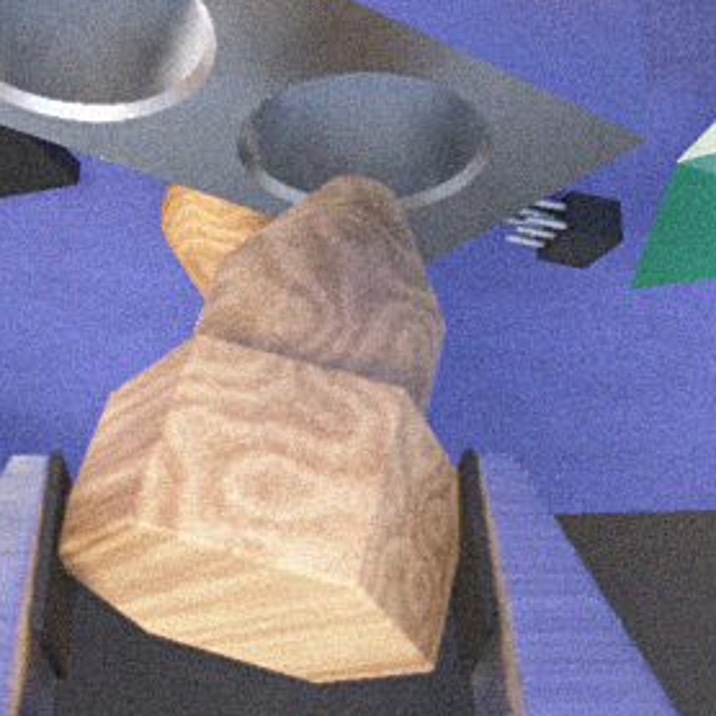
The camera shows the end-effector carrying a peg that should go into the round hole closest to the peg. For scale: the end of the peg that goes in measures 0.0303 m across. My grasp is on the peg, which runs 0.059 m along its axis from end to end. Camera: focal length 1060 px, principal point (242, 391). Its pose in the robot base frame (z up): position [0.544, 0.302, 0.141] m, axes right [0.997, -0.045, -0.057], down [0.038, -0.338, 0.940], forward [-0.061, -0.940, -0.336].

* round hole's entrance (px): (362, 151)
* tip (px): (360, 203)
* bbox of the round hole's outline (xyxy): [247, 79, 481, 209]
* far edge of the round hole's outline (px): (361, 209)
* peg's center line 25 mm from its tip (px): (313, 355)
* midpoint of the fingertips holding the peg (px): (262, 482)
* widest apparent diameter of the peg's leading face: 81 px
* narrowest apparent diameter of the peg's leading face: 52 px
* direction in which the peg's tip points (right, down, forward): [0.28, -0.84, 0.46]
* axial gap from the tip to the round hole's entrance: 7.5 mm
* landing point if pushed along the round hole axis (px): (361, 155)
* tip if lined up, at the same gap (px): (361, 199)
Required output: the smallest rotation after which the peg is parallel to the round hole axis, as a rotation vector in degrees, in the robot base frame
[9, 13, 0]
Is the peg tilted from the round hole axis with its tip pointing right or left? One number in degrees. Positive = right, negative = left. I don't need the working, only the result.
12
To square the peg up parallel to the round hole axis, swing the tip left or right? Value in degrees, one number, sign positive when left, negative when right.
12
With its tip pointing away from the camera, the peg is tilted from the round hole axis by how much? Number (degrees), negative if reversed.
10
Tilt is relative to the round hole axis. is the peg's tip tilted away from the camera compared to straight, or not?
yes
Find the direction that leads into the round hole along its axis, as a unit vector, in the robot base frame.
[0.00, 0.00, -1.00]
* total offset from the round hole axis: 1.2 mm
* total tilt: 16 degrees
